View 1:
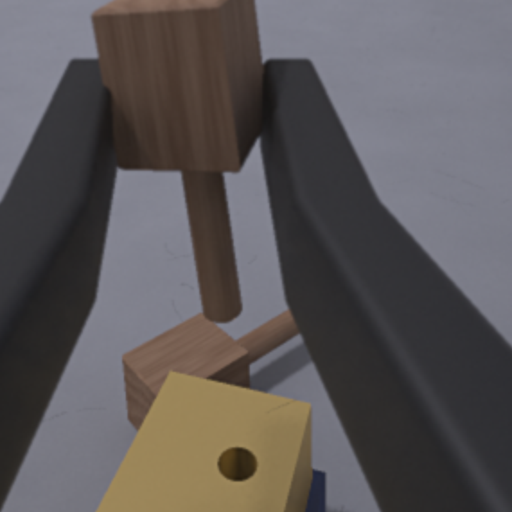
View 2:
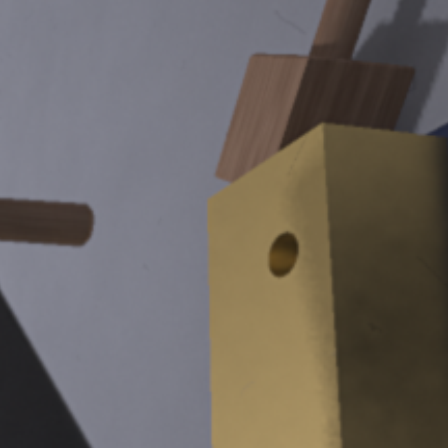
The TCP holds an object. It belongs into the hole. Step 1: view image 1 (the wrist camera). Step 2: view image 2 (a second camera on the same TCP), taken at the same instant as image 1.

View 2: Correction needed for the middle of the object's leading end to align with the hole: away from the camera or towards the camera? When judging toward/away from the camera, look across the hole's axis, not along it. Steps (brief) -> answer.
View 2: tip at [88, 225], hole at [282, 254]
View 1: tip at [223, 313], hole at [237, 463]
Let g be the gap along the axis, d the offset away from view 2's camera, and s the offset downward in view 2
s ≈ -0.9 mm
In view 2 it looks 22.6 mm out along the axis: 0.85 g + 0.53 d = 22.6
In view 1 it looks -1.0 mm across the axis (right is positive): -0.75 d - 0.66 s = -1.0
Solving: g = 25.3 mm, d = 2.1 mm
Answer: towards

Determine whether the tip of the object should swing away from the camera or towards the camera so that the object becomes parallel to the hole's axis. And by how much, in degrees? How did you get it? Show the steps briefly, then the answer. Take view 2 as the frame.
Tip at [88, 225]
10 mm back along its center line: [13, 220]
If it were straight, that would be at [15, 217]
The difference has a component of 1.5 px away from the camera
At about 2.15 px/mm, that's 1.5 / 2.15 = 0.7 mm
Its back end leans asin(0.7 / 10) = 4° that way, so its tip points towards the camera
Answer: away, 4 degrees

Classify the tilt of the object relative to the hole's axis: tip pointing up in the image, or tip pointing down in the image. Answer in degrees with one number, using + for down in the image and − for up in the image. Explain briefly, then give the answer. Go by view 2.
Tip at [88, 225]
10 mm back along its center line: [13, 220]
If it were straight, that would be at [15, 217]
The difference has a component of 3.5 px down in the image
At about 7.41 px/mm, that's 3.5 / 7.41 = 0.5 mm
Its back end leans asin(0.5 / 10) = 3° that way, so its tip points up in the image
Answer: -3
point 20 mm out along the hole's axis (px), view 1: [232, 354]
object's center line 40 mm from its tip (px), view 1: [184, 55]
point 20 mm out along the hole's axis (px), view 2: [133, 237]
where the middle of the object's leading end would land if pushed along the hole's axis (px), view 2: [274, 247]
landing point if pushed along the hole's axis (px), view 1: [230, 452]

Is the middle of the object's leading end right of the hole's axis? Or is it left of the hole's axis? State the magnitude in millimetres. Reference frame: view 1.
left, 1.0 mm

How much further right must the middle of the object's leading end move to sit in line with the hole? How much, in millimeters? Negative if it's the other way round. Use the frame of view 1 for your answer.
+1.0
